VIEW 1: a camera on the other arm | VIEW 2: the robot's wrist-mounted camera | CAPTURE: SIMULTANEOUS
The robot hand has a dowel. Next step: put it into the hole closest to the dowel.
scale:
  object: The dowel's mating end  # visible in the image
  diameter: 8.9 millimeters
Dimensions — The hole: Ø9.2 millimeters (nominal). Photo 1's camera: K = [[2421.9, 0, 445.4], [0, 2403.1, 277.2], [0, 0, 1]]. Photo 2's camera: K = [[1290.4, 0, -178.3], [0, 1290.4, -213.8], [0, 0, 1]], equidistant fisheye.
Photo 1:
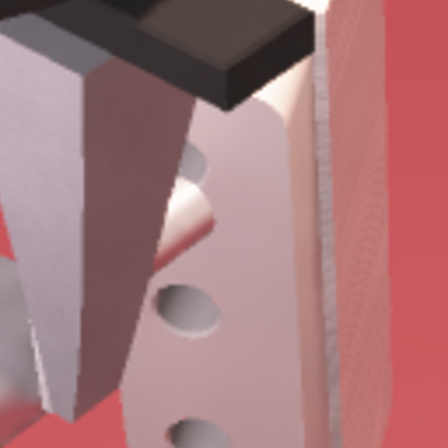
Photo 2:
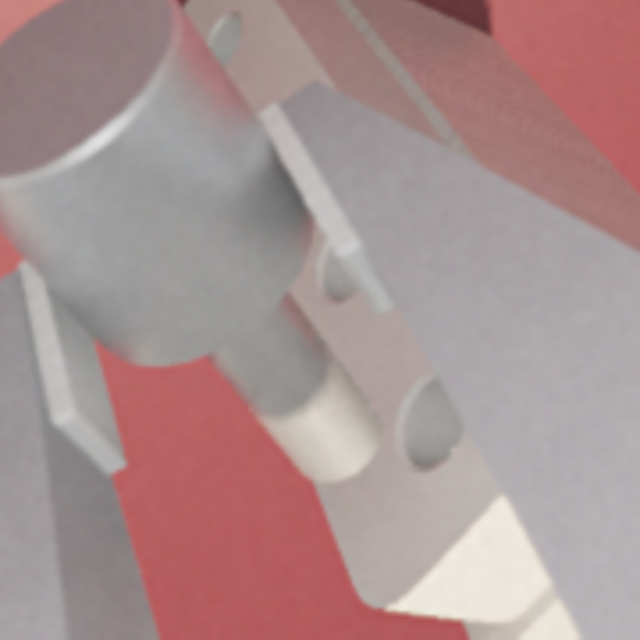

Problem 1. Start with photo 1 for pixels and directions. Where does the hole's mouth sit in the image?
x=171, y=164
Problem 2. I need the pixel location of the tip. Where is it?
x=189, y=206
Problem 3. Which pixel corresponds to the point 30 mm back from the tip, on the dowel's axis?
x=25, y=326
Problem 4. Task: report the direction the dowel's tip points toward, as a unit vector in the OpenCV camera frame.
[0.62, -0.52, 0.59]
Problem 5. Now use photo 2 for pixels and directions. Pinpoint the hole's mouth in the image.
x=430, y=421
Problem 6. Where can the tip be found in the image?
x=338, y=441
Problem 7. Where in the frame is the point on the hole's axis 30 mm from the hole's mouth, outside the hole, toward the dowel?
x=178, y=353
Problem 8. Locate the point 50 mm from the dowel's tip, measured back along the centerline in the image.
x=70, y=95
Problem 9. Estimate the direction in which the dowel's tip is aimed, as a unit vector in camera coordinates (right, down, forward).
[0.60, 0.77, 0.23]
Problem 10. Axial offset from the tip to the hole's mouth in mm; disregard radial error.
8.5 mm
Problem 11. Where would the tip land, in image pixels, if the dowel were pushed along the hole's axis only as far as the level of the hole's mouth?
x=403, y=457
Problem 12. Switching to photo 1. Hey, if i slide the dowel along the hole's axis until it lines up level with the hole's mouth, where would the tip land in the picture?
x=204, y=166
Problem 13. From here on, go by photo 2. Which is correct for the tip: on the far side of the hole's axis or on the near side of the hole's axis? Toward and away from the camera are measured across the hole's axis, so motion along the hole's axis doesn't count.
Far side
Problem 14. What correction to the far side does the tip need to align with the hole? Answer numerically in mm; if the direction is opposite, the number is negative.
-2.3
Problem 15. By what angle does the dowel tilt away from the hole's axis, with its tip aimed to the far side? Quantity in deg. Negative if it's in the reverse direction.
18
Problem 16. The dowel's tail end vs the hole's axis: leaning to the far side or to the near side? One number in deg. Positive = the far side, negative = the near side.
-18
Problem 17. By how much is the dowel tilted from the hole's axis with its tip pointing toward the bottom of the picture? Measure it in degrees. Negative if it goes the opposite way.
23
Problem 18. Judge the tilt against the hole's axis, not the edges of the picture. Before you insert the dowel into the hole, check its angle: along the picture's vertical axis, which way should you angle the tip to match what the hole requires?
Up
